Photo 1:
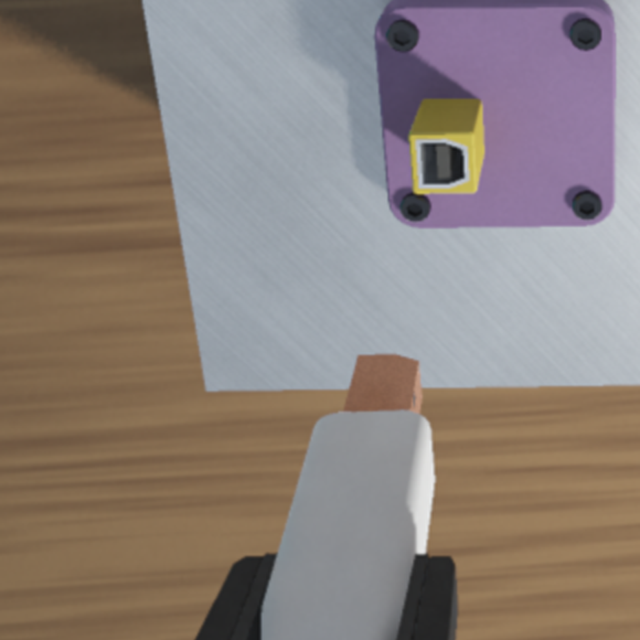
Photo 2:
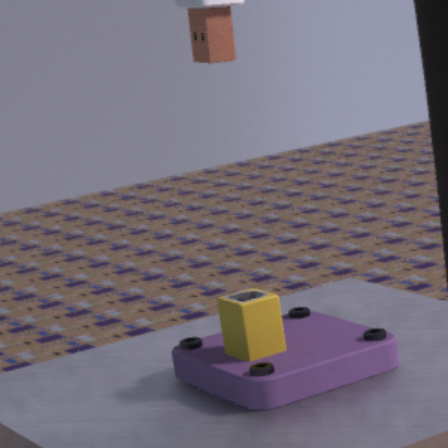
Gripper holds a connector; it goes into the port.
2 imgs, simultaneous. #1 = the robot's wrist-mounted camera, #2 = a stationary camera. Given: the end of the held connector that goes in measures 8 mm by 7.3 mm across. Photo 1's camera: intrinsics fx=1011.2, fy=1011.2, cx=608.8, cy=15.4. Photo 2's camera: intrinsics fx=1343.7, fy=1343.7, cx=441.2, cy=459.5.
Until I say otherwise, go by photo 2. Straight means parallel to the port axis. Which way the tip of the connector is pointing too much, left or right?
It points too much to the left.

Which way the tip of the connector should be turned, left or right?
It should be turned to the right.

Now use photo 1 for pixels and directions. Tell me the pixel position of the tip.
(390, 378)

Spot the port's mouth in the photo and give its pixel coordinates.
(442, 163)

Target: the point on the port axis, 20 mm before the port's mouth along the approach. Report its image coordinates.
(425, 224)

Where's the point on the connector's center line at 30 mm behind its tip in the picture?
(346, 596)

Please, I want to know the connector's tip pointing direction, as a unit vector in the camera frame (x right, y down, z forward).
[-0.06, -0.36, 0.93]

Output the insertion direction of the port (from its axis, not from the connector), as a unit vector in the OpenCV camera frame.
[-0.02, -0.33, 0.94]

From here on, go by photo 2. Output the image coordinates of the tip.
(216, 61)

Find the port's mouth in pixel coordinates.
(247, 296)

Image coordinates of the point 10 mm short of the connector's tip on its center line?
(211, 15)

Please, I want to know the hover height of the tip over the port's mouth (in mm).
55.6 mm

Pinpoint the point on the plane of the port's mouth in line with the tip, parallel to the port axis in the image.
(251, 295)

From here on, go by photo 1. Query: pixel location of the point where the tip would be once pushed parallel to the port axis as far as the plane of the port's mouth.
(448, 164)
